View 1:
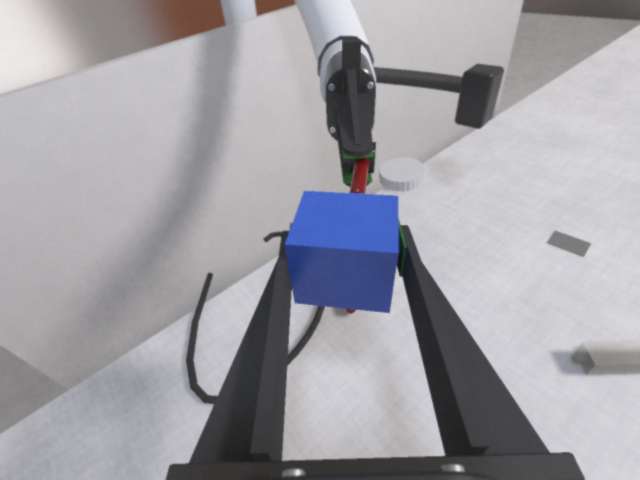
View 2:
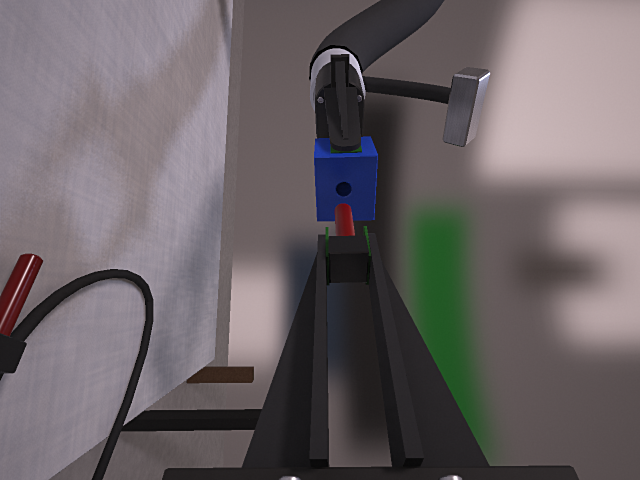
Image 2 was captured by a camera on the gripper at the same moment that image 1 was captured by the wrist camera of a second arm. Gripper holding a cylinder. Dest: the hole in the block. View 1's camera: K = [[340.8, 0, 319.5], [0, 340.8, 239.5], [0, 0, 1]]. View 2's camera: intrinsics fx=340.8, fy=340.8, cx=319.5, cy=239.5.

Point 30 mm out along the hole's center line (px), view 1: (356, 189)
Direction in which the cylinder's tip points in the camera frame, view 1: [-0.16, 0.67, -0.73]
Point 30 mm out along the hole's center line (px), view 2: (346, 214)

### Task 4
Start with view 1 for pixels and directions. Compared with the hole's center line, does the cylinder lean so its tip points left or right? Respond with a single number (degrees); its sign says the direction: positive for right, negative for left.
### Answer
0

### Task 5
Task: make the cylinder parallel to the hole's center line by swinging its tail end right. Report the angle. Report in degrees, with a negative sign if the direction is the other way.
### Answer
0

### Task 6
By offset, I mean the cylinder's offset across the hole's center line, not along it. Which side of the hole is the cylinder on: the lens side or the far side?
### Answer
the far side

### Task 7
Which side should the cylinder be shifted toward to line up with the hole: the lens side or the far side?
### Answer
the lens side
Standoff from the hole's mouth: 25.9 mm
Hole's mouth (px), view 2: (343, 189)
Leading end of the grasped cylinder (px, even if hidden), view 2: (342, 209)
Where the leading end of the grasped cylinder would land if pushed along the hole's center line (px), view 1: (352, 228)
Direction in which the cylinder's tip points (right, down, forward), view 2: [0.01, -0.54, 0.84]
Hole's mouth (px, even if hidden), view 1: (351, 225)

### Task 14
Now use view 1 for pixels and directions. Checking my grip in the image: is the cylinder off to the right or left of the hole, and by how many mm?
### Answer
Right, 0.8 mm
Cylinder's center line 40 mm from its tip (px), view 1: (362, 159)
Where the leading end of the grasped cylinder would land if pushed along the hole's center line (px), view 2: (340, 188)
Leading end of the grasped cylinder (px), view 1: (356, 197)
